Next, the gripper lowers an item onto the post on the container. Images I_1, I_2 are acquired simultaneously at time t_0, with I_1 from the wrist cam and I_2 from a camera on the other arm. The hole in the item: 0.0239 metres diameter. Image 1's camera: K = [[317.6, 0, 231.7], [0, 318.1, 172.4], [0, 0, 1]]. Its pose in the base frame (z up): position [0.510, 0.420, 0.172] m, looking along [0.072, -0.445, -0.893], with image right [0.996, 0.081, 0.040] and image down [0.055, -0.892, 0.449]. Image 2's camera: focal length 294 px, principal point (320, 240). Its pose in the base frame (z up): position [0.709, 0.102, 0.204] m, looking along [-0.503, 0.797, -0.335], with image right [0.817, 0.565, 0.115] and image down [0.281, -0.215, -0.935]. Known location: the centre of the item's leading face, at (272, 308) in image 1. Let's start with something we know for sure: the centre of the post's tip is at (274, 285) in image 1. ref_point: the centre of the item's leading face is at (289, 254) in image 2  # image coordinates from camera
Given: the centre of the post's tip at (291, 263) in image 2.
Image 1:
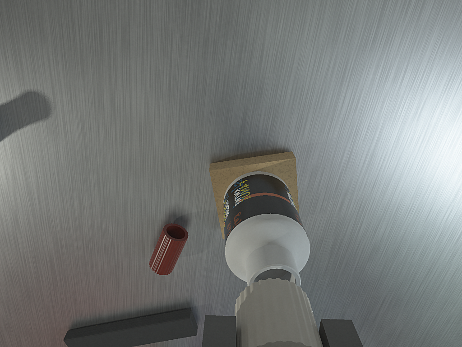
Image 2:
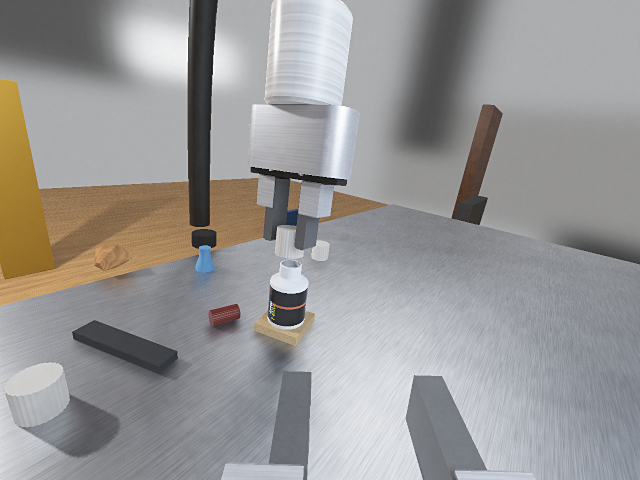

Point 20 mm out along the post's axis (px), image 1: (283, 327)
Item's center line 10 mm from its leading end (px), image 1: (275, 329)
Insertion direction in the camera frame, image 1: [-0.04, -0.45, 0.89]
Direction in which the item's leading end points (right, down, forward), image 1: [0.01, -0.36, 0.93]
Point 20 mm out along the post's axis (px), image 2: (292, 245)
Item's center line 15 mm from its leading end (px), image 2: (290, 240)
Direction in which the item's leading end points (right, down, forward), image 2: [-0.12, 0.97, 0.23]
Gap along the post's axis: 10.4 mm
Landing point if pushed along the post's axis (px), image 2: (288, 263)
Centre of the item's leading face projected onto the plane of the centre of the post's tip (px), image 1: (268, 288)

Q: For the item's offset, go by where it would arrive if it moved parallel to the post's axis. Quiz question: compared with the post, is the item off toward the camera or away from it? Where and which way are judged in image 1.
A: Away from it

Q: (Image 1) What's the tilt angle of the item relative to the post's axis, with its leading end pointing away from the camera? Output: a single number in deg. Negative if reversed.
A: 6

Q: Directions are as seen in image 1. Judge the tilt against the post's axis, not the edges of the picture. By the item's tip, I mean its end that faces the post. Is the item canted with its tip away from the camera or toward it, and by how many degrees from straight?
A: Tip away from the camera, 6°

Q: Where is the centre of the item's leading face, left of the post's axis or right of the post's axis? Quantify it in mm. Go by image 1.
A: Left, 2.7 mm

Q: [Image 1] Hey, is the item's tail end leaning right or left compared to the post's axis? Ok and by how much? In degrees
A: Left, 2°

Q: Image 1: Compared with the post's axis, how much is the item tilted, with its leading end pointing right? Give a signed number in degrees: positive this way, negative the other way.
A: 2

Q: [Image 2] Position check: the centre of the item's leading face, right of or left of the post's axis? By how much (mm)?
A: Left, 2.8 mm

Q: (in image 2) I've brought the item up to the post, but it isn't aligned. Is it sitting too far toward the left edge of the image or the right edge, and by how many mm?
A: The left edge, 2.8 mm
